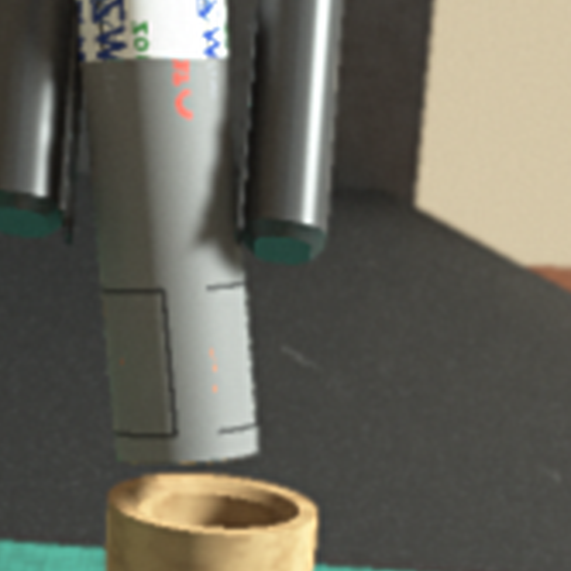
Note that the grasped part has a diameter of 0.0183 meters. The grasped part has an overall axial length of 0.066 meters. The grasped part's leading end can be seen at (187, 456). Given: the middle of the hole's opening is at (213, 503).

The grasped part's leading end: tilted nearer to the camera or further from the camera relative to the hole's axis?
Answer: Nearer
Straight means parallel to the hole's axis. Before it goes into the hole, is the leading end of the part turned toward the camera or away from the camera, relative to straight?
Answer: toward
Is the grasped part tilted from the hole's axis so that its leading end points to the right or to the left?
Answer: Right
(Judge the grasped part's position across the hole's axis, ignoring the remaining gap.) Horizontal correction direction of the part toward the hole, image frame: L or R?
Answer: R
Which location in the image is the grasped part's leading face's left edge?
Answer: (117, 460)
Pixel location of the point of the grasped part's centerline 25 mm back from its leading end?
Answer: (171, 263)
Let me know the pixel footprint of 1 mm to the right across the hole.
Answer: 7.6
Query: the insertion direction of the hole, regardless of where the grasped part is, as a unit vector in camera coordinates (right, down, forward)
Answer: [-0.13, 0.92, 0.36]
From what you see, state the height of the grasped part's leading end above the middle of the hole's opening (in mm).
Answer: 6.4
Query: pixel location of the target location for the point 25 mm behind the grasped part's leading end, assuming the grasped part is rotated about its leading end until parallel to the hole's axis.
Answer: (199, 268)
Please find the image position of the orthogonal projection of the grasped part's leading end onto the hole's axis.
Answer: (216, 457)
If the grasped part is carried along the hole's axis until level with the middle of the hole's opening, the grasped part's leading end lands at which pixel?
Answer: (184, 502)
